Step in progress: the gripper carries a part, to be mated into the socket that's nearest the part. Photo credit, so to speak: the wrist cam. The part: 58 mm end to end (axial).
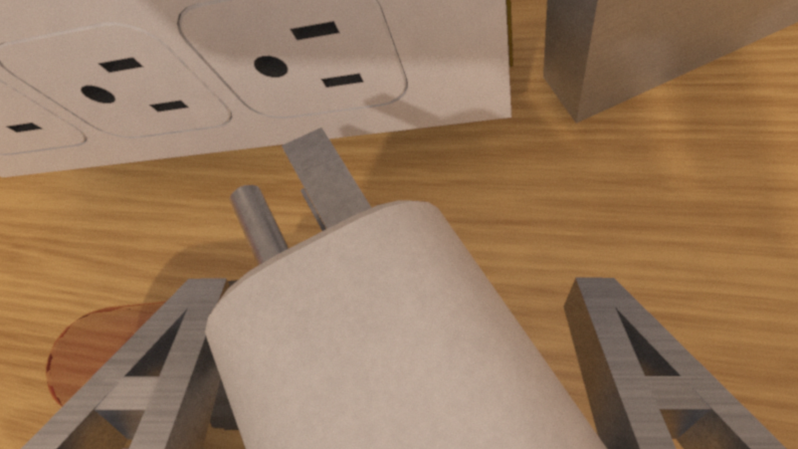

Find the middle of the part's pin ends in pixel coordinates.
[280, 176]
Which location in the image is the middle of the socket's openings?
[301, 61]
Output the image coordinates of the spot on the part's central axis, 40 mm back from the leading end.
[412, 429]
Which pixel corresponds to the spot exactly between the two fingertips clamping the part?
[400, 292]
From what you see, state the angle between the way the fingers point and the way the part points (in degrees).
33 degrees
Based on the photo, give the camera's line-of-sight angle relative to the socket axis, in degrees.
51 degrees
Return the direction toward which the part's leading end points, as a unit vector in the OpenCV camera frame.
[-0.50, -0.74, 0.45]
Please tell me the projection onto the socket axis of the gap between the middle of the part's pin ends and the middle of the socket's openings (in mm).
21.8 mm
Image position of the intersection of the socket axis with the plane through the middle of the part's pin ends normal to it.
[286, 174]
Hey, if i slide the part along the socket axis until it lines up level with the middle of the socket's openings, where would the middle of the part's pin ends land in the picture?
[295, 64]
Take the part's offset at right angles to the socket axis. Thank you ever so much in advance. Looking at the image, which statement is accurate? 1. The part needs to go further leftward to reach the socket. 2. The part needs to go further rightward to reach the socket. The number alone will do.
2
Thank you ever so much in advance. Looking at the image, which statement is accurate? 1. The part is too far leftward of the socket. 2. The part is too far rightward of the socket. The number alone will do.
1
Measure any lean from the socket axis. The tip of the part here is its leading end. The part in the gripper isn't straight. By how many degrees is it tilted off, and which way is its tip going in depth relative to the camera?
15°, tip away from the camera
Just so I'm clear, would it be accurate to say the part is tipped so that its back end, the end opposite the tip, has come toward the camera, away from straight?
Yes
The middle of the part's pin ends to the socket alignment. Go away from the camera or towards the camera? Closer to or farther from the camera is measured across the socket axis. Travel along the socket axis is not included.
Towards
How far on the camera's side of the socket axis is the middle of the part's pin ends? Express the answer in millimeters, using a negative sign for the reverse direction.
-0.9
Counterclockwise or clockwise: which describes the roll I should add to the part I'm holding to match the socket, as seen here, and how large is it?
Counterclockwise, 14°.
